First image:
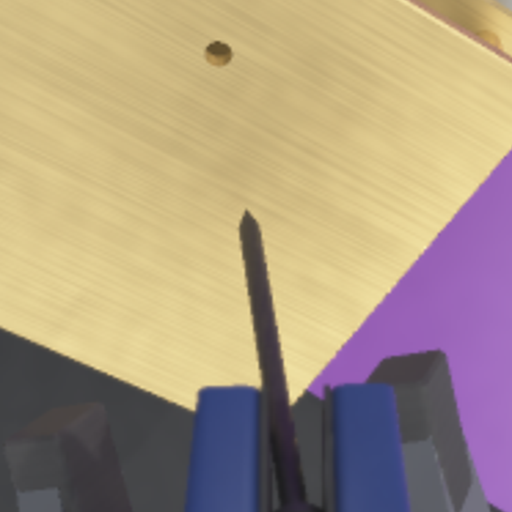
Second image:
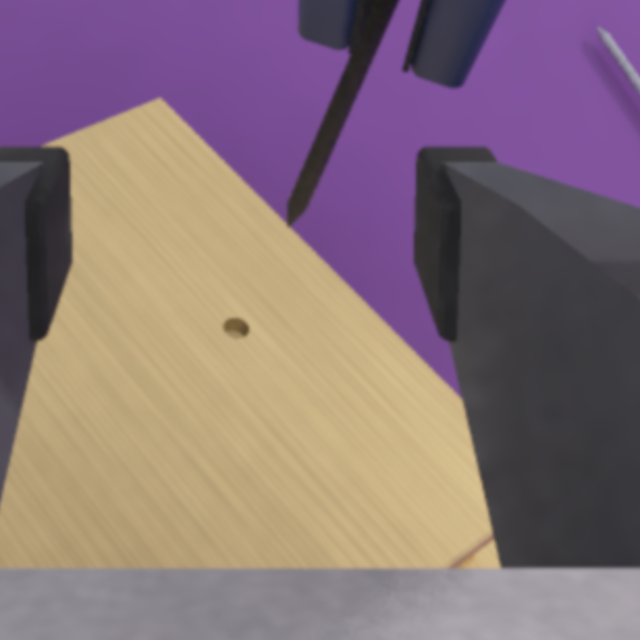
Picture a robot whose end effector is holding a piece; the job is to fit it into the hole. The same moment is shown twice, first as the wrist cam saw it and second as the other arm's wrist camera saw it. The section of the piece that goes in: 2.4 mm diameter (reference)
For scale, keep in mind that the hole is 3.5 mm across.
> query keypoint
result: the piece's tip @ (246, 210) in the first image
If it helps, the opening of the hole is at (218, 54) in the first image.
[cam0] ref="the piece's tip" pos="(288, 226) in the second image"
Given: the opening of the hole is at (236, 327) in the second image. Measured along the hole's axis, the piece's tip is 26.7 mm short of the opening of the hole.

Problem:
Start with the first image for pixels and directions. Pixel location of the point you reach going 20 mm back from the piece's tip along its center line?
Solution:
(264, 320)
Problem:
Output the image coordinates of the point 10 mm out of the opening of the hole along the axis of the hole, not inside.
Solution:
(215, 93)
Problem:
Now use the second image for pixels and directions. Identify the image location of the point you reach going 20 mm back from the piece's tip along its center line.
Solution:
(342, 101)
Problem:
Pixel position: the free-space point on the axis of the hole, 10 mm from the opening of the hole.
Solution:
(248, 277)
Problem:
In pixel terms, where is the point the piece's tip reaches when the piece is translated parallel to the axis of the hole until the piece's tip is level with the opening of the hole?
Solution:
(250, 369)
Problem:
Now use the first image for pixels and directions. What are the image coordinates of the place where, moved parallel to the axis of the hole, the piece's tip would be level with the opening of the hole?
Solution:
(250, 93)
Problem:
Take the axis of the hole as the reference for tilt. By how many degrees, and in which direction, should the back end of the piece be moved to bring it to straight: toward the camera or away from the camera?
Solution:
2°, away from the camera
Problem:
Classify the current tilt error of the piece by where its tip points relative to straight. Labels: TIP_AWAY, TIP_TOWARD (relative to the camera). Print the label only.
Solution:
TIP_AWAY
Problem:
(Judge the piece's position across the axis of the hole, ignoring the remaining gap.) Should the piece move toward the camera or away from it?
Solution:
toward
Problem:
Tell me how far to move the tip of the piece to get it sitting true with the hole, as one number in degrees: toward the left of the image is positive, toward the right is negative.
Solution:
-6°
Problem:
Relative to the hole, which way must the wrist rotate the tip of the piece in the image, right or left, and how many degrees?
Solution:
Right, 6 degrees
